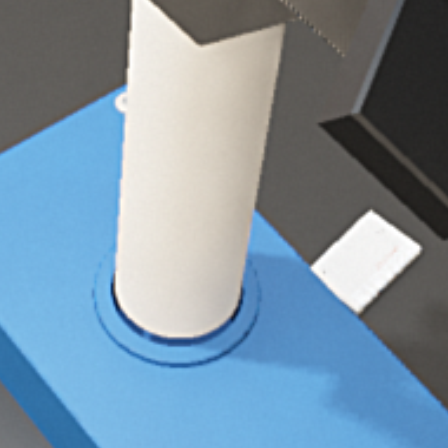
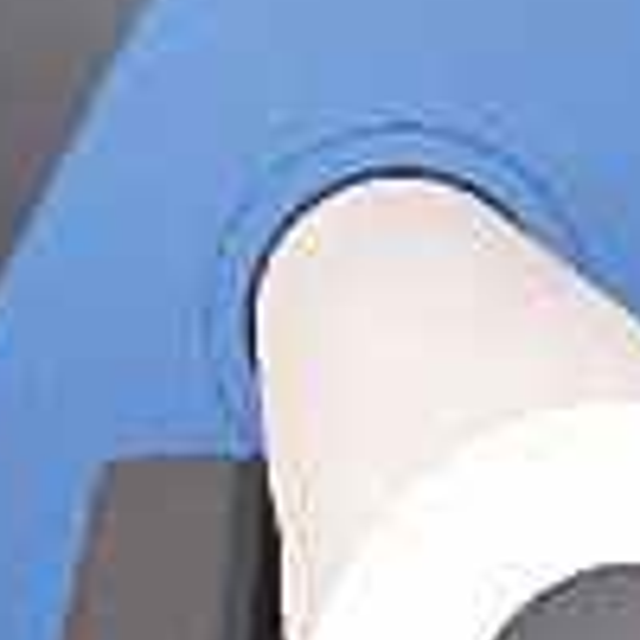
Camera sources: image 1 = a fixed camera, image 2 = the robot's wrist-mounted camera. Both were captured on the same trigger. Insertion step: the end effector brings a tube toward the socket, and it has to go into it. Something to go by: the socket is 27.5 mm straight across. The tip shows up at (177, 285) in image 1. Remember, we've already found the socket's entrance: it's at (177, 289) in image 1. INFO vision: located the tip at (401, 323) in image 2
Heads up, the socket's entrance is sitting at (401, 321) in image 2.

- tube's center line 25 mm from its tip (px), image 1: (186, 211)
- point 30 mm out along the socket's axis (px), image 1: (184, 204)
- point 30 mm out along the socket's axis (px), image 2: (409, 367)
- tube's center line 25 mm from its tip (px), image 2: (422, 362)
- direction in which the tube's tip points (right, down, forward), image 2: [-0.13, 0.00, 0.99]
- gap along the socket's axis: 2 mm
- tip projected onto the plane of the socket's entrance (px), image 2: (401, 321)
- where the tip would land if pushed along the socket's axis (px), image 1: (177, 289)

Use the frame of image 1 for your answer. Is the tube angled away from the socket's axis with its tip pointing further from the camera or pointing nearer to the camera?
nearer

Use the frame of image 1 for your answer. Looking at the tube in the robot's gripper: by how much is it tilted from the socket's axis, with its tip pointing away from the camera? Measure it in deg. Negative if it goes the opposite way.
-2

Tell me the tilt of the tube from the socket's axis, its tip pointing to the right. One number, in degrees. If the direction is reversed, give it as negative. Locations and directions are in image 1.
-1
